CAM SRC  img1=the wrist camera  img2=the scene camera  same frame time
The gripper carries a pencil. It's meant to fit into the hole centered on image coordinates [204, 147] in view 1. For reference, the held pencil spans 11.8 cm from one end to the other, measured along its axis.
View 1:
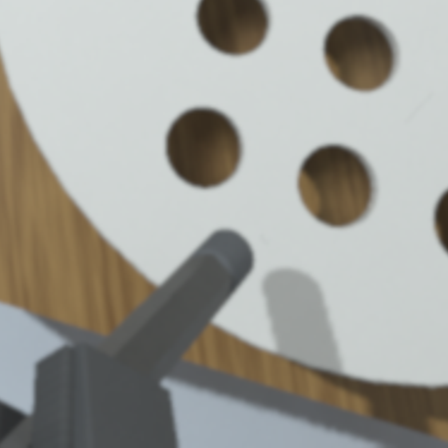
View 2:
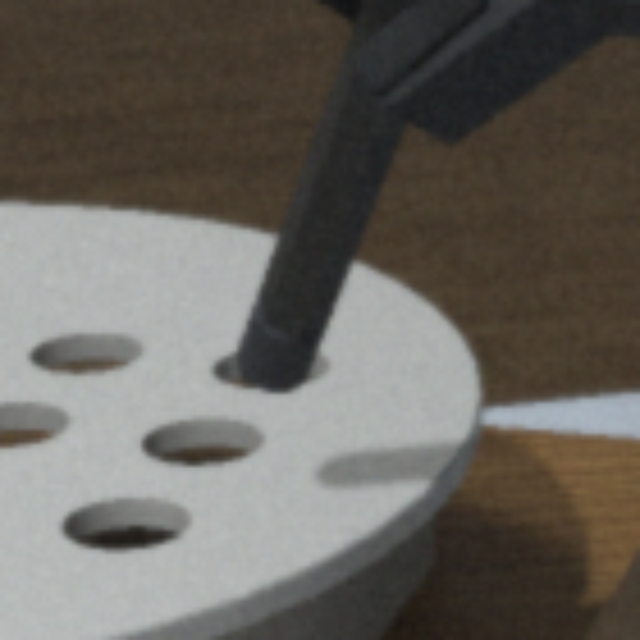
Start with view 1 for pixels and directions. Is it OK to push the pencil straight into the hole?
No. Tilt the pencil's tail end 29° right and 17° up in the image, pivoting on its leading end. Shift the pencil 18.5 mm up in the image. Then push it straight in.
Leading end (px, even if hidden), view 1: (231, 252)
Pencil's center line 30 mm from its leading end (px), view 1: (162, 328)
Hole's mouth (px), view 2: (126, 523)
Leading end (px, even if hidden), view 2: (270, 367)
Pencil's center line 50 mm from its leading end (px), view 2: (375, 89)
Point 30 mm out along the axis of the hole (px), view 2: (110, 293)
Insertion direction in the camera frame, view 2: [0.08, 0.92, 0.38]
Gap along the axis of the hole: 19.5 mm
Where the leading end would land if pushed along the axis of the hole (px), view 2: (278, 516)
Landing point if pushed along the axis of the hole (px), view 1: (215, 245)
